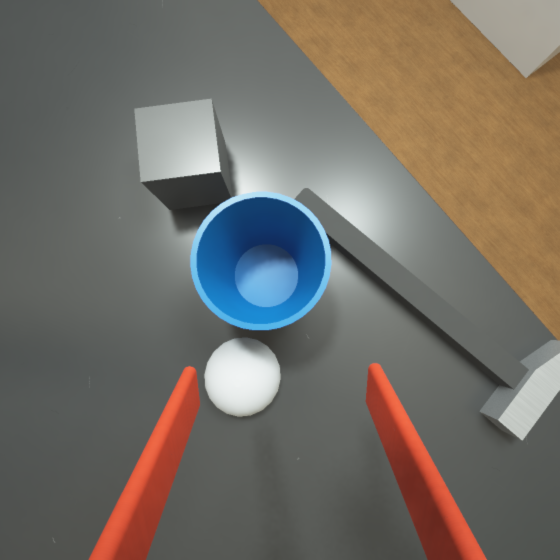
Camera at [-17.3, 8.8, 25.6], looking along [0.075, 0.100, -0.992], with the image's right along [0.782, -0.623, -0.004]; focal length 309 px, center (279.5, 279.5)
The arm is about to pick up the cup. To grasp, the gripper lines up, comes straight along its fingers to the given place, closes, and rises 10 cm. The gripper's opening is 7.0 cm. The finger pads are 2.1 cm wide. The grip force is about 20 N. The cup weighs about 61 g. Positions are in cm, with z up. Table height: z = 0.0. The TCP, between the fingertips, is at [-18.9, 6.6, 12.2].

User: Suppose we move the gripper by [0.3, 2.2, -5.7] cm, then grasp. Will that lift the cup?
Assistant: No

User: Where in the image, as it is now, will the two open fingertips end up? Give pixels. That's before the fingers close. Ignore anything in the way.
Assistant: [206, 334] and [321, 332]

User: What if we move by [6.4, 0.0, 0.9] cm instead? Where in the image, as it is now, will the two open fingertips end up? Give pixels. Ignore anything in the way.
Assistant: [319, 289] and [491, 286]

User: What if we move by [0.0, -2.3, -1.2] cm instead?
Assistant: [236, 420] and [391, 417]

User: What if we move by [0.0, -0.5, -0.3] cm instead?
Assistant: [207, 394] and [371, 391]

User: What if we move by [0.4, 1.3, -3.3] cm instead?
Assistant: [207, 348] and [338, 345]
